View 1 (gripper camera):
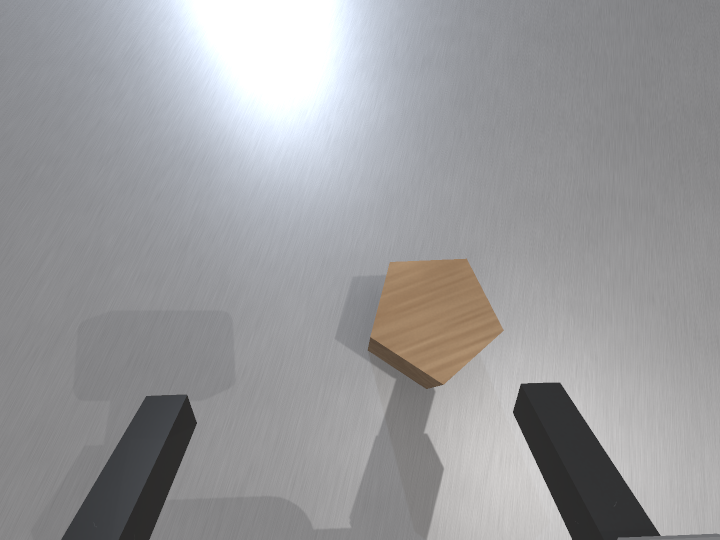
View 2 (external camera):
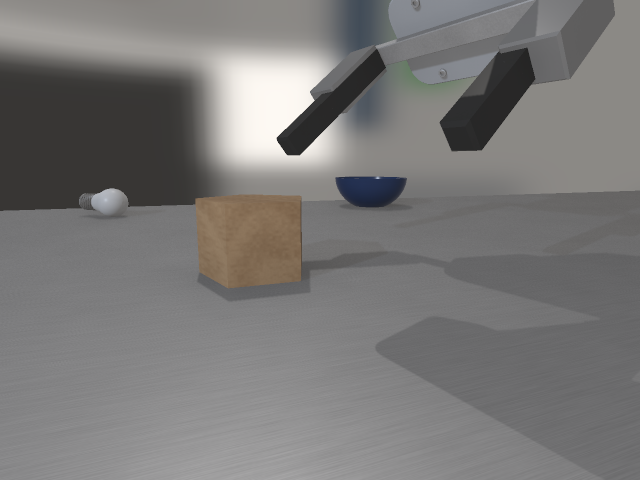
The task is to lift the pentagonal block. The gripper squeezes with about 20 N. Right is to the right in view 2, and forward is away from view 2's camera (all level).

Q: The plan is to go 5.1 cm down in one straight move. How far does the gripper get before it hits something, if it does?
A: All the way
